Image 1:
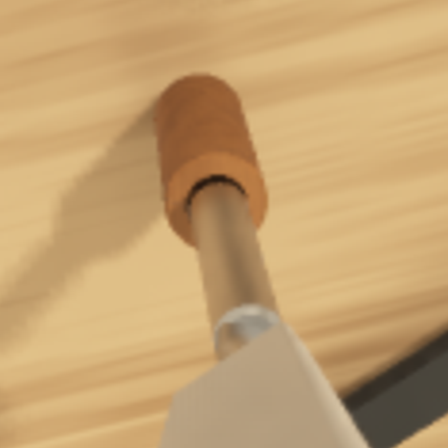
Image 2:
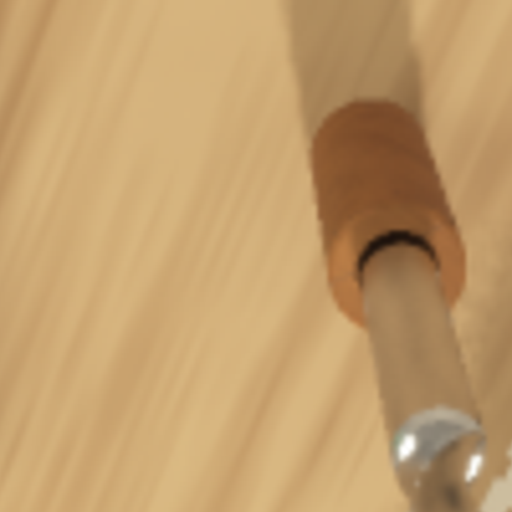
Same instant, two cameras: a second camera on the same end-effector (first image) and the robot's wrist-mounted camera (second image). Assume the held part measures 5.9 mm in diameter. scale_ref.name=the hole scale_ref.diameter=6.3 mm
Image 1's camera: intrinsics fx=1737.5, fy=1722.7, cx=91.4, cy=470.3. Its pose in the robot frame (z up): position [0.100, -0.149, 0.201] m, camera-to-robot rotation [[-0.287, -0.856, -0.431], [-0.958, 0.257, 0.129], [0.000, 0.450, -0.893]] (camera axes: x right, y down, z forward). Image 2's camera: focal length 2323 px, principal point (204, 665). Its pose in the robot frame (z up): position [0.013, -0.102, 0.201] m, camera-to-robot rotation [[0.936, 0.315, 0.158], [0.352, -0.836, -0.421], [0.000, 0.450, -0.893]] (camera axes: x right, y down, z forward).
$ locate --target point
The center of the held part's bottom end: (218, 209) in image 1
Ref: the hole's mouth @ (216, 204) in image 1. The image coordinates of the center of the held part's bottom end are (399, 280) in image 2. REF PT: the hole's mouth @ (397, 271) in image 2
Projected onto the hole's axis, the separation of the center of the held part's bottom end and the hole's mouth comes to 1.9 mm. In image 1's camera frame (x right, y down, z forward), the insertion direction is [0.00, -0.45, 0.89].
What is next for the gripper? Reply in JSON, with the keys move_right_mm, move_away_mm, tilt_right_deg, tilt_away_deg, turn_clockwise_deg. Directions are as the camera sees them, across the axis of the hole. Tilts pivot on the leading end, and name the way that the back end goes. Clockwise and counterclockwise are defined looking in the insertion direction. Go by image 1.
{"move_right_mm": -0.1, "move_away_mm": 0.0, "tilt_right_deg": -1, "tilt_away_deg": 0, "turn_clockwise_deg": 0}
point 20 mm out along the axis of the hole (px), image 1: (230, 273)
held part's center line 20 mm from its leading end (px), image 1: (235, 279)
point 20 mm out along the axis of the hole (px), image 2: (419, 360)
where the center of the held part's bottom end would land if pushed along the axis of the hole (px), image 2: (397, 272)
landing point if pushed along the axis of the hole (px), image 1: (217, 203)

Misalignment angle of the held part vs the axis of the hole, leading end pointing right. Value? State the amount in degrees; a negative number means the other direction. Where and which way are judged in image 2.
0
